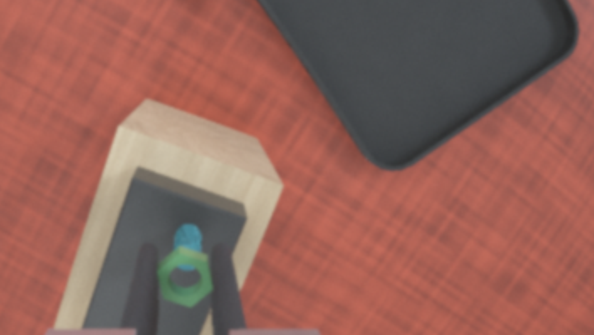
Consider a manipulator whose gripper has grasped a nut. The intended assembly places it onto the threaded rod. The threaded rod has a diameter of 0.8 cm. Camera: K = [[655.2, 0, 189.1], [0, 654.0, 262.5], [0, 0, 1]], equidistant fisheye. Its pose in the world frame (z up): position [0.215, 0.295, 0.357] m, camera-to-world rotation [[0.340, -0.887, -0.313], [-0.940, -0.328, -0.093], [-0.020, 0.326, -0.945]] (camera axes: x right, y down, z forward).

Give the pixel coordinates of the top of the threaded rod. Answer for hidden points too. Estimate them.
(186, 257)

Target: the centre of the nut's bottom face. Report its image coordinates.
(185, 272)

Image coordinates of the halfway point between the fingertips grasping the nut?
(185, 283)

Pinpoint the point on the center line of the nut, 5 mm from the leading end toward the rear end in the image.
(185, 278)

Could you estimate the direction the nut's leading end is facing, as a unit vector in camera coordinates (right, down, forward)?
[0.01, -0.29, 0.96]

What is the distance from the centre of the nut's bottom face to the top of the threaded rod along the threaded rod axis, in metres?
0.0116 m

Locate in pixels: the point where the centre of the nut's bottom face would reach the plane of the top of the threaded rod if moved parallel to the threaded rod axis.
(186, 258)

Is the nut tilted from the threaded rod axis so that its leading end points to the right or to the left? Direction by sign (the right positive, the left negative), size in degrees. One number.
0

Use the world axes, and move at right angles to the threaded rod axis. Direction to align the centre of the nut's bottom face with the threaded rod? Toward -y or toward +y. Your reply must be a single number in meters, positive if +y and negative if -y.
0.0000

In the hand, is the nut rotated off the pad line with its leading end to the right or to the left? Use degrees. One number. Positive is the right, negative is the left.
1

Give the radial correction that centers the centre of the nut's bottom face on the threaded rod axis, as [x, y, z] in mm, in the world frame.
[0.1, 0.0, 0.0]

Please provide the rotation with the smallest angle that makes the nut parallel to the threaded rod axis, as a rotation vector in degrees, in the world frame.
[0, -2, 0]
